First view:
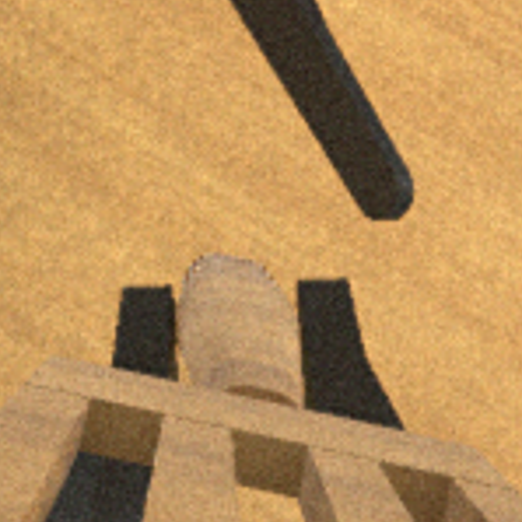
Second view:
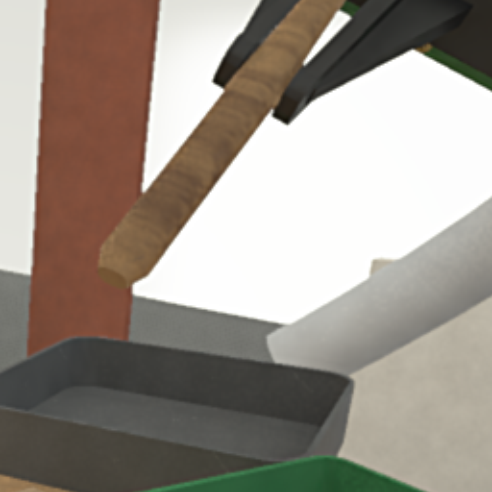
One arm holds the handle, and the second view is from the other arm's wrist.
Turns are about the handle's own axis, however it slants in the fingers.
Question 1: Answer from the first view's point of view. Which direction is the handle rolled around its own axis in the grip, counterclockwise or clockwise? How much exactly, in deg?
14 deg clockwise
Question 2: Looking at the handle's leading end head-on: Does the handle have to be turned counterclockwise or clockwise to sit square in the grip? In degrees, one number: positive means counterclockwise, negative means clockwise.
-14
